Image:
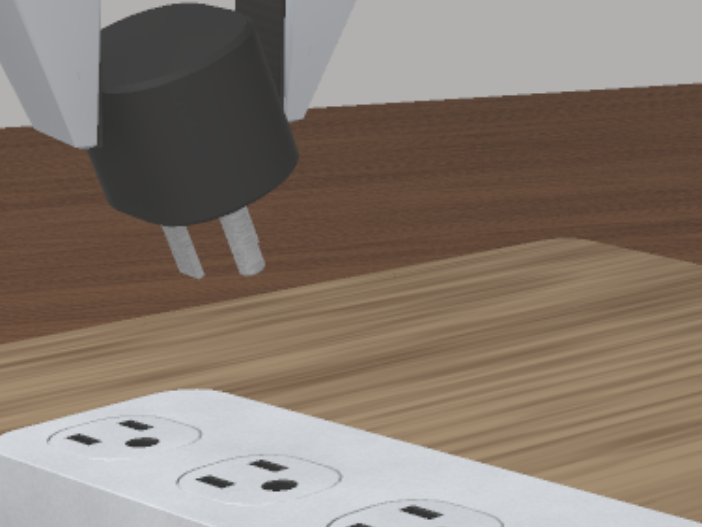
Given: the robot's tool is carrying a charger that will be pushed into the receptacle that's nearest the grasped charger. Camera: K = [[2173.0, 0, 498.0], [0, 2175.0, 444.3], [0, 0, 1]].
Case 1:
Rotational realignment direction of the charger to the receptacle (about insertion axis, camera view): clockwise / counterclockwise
counterclockwise
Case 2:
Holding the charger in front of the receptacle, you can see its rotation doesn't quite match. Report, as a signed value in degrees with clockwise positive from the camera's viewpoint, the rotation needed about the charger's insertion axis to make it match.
-6 degrees
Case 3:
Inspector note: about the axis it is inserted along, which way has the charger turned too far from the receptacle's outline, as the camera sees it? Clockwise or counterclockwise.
clockwise
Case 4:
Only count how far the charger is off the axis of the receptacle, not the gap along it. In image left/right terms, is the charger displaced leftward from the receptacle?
Yes
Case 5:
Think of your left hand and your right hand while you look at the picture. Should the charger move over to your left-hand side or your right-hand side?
It should move over to the right-hand side.
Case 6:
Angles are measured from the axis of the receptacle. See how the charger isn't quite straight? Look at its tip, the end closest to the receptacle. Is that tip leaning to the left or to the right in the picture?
Right
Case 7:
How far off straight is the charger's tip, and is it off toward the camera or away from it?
13°, away from the camera
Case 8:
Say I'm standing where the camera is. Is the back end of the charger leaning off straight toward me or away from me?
Toward
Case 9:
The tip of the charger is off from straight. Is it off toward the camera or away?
away
